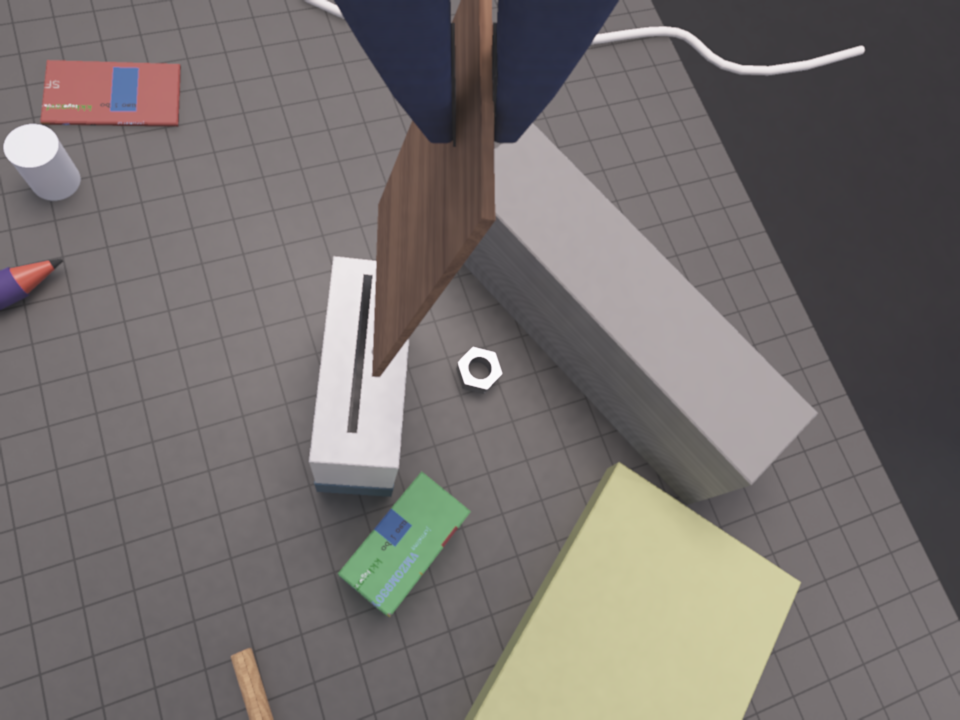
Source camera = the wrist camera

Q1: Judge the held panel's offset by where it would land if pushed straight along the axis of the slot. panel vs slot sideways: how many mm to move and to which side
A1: 4.8 mm, left
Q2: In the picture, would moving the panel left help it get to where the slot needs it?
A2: Yes
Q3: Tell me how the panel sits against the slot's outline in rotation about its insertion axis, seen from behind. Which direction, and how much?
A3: Counterclockwise, 3 degrees
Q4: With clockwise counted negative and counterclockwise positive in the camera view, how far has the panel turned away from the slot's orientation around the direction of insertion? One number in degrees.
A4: +3°
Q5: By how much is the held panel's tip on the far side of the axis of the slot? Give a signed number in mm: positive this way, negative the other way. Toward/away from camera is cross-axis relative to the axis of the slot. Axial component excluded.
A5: 8.6
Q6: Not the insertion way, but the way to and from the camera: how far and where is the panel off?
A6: 8.6 mm too far from the camera
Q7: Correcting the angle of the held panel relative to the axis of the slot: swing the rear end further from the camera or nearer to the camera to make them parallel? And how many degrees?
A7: further, 1°
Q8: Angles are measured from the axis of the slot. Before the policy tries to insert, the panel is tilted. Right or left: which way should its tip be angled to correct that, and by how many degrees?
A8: Right, 10 degrees
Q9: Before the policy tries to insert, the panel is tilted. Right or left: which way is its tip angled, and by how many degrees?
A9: Left, 10 degrees
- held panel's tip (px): (378,288)
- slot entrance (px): (360,350)
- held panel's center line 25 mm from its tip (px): (397,252)
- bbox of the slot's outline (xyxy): [346, 273, 373, 433]
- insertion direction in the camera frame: [-0.15, 0.32, 0.94]
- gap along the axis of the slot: 32.4 mm
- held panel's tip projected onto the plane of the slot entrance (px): (376,327)
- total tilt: 10°
